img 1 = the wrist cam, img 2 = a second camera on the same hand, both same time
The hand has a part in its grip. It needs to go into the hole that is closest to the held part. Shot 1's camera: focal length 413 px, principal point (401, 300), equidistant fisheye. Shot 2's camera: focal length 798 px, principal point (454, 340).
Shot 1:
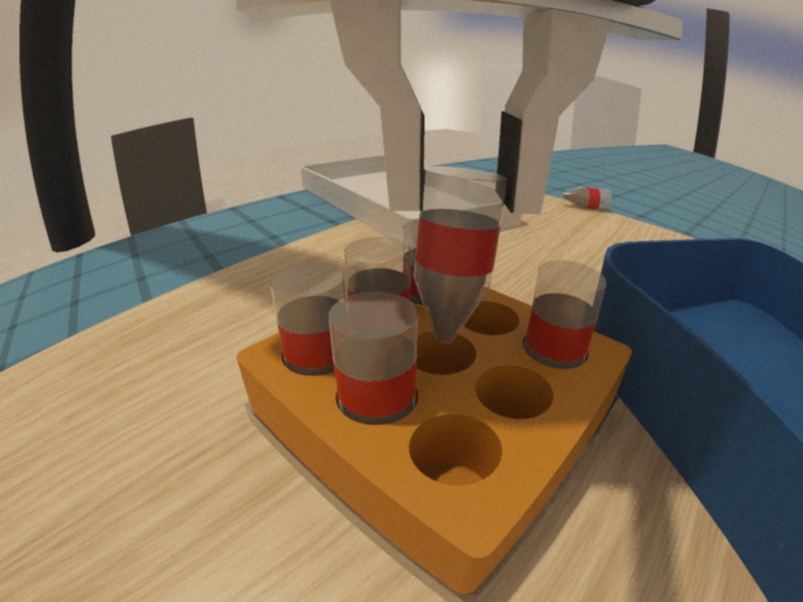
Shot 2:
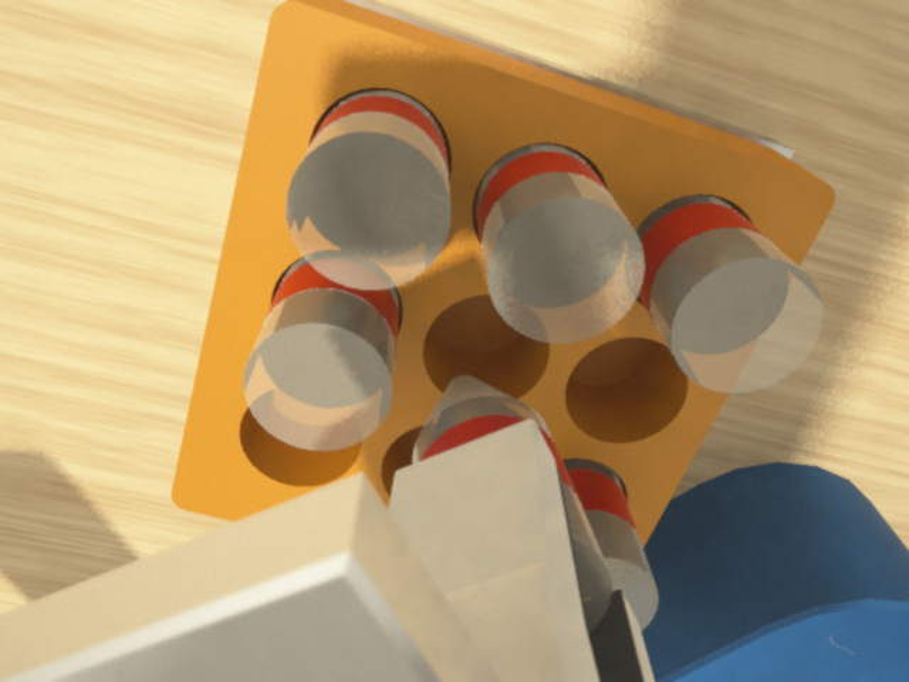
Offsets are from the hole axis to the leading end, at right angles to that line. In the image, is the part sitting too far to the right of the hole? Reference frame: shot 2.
No
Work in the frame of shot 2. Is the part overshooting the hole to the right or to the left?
left
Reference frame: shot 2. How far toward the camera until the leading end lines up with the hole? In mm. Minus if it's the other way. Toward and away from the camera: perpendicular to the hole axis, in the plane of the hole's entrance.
2
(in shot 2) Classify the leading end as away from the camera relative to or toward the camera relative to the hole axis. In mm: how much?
away, 2 mm
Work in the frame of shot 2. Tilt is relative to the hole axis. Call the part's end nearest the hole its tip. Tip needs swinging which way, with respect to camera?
Away from the camera.
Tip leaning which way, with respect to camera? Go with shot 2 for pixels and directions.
Toward the camera.
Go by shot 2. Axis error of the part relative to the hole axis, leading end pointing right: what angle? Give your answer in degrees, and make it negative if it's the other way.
-6
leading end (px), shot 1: (443, 339)
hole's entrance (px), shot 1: (440, 351)
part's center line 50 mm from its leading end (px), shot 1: (465, 174)
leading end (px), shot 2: (463, 388)
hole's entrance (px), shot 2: (486, 353)
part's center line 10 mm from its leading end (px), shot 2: (472, 419)
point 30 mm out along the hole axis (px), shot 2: (498, 444)
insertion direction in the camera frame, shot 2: [-0.03, -0.46, 0.89]
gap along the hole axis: 9 mm
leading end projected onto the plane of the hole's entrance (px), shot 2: (461, 365)
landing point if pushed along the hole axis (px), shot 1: (442, 361)
